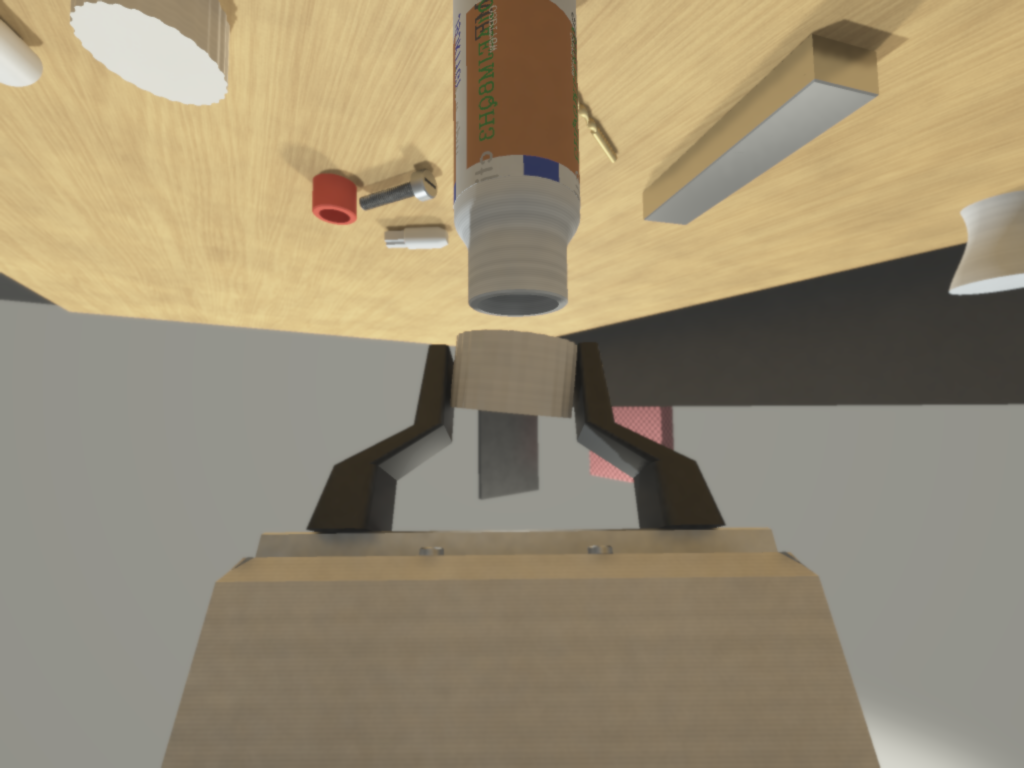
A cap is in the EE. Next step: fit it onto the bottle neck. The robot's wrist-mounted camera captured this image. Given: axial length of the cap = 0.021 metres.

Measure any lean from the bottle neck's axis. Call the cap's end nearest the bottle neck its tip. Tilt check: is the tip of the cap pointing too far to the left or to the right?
right
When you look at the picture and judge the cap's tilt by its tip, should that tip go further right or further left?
The tip should go further left.
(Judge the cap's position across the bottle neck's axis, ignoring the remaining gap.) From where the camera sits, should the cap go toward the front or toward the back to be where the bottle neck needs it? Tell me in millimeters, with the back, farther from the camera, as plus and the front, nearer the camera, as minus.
-3.7 mm
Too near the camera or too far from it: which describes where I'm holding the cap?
Too far from it.
